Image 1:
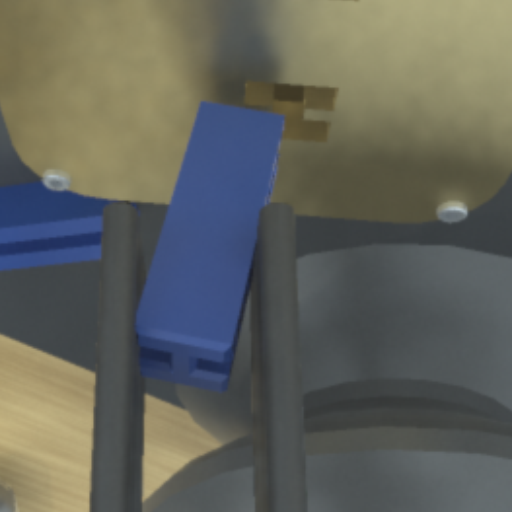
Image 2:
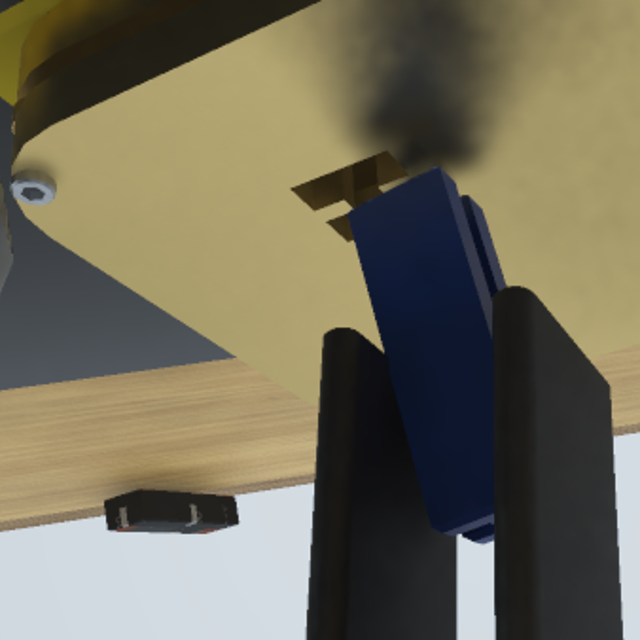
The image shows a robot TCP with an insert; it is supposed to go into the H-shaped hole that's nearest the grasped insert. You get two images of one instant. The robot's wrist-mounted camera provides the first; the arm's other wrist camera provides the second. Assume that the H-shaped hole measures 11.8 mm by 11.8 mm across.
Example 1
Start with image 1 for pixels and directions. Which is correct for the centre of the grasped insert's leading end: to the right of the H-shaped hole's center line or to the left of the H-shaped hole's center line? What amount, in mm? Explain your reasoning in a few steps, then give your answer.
Tip at (241, 134), H-shaped hole at (288, 113)
Gap along the axis ≈ 3.6 mm
Pushed straight in, it lands at (243, 112)
Its miss has a component of 45.0 px to the left
Scale that way ≈ 7.49 px/mm
Offset = 45.0 / 7.49 = 6.0 mm
=> 6.0 mm left

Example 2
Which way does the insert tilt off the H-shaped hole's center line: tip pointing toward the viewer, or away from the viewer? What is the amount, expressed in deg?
8° away

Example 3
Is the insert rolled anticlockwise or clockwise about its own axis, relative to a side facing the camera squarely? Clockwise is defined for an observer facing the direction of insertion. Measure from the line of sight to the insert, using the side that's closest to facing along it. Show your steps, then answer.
Across its tip, its midline runs from (206, 128) to (276, 140)
Square to the camera, that would run from (206, 125) to (275, 143)
So it's rolled about 7° anticlockwise
=> Anticlockwise

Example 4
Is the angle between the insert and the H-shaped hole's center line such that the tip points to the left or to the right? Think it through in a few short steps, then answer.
Tip at (241, 134)
30 mm back along its center line: (191, 322)
If it were straight, that would be at (222, 343)
The difference has a component of 30.7 px to the left
At about 8.52 px/mm, that's 30.7 / 8.52 = 3.6 mm
Its tail end leans asin(3.6 / 30) = 7° that way, so its tip points to the right
=> Right

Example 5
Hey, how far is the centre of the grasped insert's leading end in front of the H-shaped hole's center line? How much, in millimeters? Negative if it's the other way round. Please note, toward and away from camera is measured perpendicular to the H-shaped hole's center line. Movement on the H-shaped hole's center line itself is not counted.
-0.4
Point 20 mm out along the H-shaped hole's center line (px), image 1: (279, 244)
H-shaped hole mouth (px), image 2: (366, 199)
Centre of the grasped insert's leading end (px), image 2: (414, 205)
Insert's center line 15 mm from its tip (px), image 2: (451, 331)
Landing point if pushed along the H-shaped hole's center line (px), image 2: (412, 177)

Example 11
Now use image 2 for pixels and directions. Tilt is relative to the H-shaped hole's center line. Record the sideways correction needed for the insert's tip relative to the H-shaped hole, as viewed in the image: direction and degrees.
Right, 10°
